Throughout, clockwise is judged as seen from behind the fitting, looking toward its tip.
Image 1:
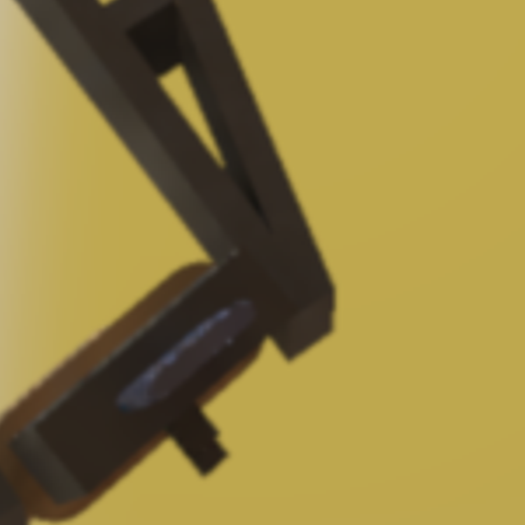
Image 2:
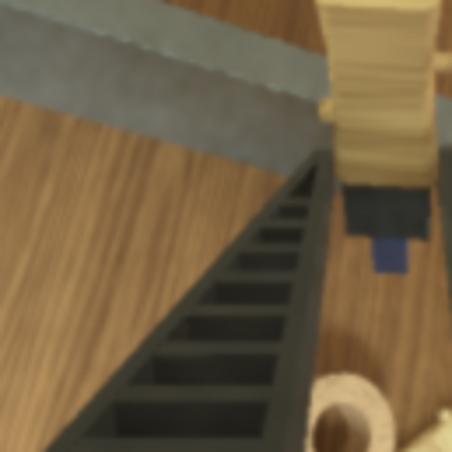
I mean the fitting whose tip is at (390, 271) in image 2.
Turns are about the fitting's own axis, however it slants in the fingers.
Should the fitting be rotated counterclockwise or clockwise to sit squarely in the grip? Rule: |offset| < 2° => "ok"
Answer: counterclockwise

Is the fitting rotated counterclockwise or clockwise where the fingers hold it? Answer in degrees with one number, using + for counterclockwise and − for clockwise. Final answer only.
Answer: -7
